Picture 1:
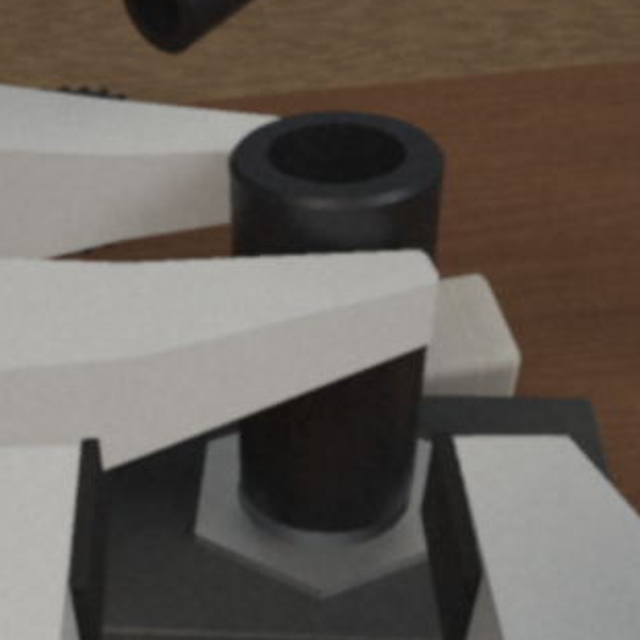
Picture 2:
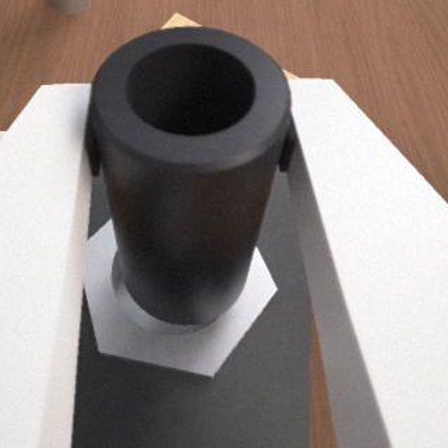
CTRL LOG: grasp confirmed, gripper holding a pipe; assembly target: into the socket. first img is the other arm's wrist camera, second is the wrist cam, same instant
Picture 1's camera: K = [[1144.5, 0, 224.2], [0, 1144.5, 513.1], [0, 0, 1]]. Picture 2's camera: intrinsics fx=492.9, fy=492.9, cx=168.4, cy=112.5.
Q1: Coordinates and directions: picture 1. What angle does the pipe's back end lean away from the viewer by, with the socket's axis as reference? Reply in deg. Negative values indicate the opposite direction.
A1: 0
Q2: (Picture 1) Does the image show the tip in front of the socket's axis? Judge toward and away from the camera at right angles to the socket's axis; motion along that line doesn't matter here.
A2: yes
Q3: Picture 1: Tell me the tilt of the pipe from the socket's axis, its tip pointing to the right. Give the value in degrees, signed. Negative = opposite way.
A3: 0
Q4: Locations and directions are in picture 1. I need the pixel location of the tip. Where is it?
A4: (326, 474)
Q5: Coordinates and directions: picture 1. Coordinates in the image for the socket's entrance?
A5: (323, 488)
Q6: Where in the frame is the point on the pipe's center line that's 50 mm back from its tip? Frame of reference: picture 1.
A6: (334, 208)
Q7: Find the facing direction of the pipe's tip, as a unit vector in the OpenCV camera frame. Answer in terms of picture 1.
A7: [0.04, 0.74, 0.67]
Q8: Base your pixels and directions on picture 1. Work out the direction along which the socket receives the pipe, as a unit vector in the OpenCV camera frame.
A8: [0.04, 0.74, 0.67]
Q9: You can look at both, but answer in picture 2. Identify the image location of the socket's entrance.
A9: (173, 269)
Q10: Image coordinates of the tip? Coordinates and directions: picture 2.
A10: (184, 259)
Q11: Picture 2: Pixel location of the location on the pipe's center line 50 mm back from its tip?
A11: (189, 122)
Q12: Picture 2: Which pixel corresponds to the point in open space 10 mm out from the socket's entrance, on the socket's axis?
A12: (173, 251)
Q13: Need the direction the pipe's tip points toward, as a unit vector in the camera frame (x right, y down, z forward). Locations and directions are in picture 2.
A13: [0.01, 0.67, 0.75]
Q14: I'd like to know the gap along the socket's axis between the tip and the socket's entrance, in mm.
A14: 5.6 mm
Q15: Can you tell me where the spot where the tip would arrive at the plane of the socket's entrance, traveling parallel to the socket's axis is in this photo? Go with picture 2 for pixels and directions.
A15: (184, 269)
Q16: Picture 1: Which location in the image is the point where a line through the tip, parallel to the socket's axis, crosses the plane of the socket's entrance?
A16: (325, 498)
